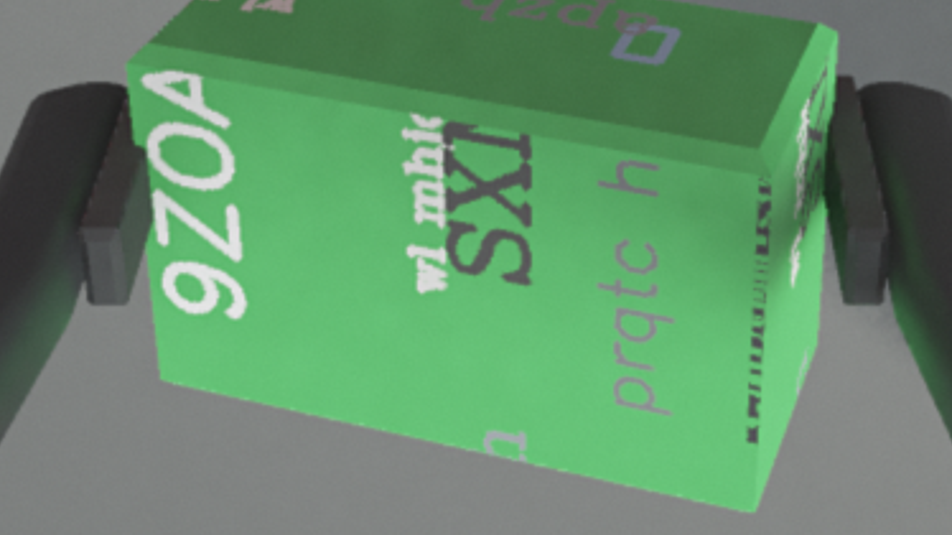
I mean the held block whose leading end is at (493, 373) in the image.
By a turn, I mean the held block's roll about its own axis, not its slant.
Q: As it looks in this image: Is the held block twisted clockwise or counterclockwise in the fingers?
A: clockwise

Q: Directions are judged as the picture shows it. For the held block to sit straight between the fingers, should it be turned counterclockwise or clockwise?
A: counterclockwise
